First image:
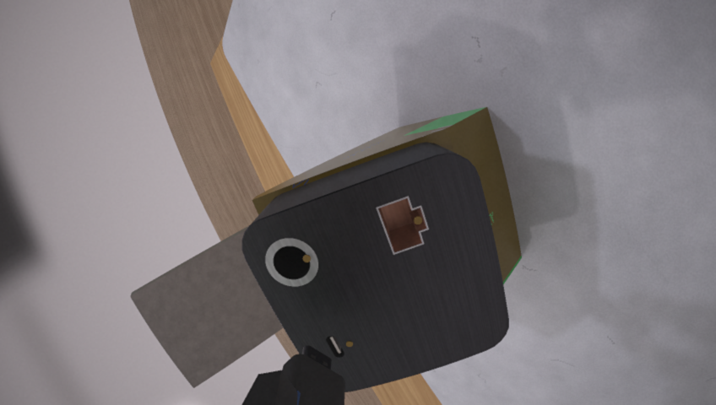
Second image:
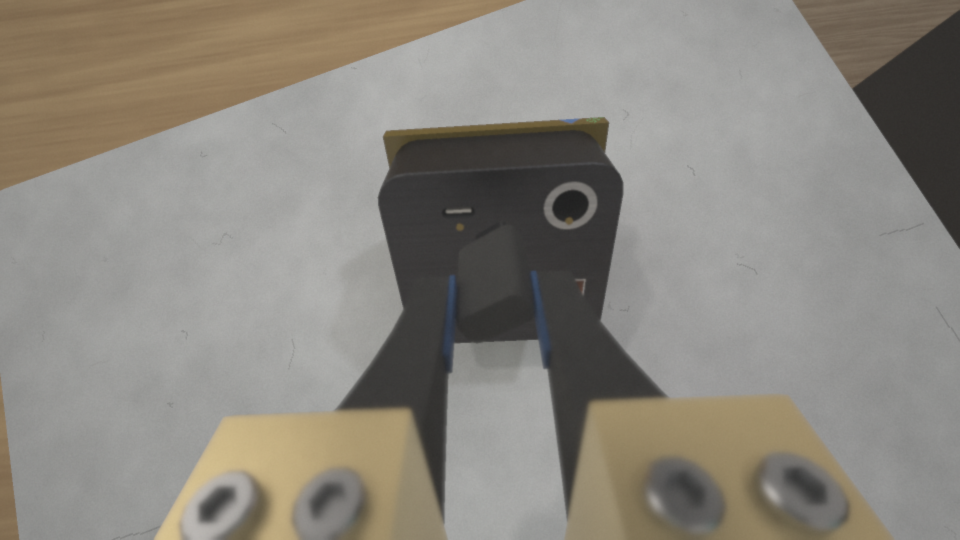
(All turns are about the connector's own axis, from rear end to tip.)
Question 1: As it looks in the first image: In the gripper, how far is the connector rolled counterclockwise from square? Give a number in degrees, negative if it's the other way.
29.8
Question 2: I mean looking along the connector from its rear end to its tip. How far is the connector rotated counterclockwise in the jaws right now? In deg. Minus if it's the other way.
29.8
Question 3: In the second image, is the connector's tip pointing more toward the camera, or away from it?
Away
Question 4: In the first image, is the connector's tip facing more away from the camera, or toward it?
Away
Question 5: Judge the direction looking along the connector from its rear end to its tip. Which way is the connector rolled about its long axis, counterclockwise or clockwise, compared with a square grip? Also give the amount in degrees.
Counterclockwise, 29.8°
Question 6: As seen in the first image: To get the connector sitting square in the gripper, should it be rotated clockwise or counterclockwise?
Clockwise
